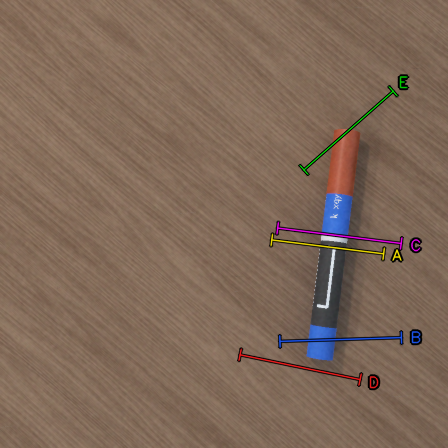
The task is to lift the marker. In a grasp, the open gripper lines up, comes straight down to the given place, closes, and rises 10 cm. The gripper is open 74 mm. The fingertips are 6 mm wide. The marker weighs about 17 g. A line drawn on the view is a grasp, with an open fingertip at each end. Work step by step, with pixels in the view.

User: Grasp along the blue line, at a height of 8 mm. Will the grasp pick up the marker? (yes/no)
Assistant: Open fingertips: (279, 341) and (401, 337)
Way in: clear.
The fingers overlap it by 8 mm from their tips.
Width at the pads: 15 mm
Once gripped, the pads press on it head-on.
Weight: about 17 g
Center of mass: (333, 243), 59 mm horizontally from the middle of where it's gripped
The pads can hold that.
Answer: yes
